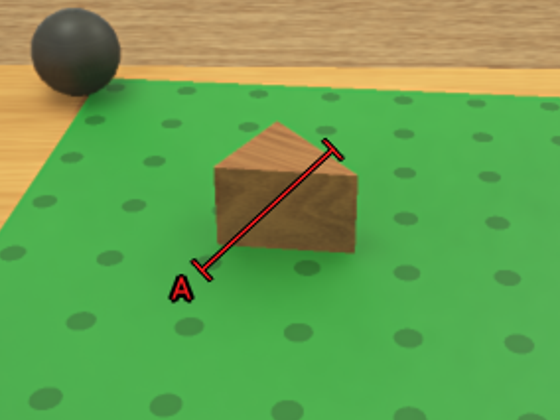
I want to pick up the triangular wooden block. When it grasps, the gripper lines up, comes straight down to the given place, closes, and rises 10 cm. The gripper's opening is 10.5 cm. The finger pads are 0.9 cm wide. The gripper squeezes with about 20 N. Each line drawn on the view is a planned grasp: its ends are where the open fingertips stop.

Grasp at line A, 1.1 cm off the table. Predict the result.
It's held firmly, and lifts cleanly.
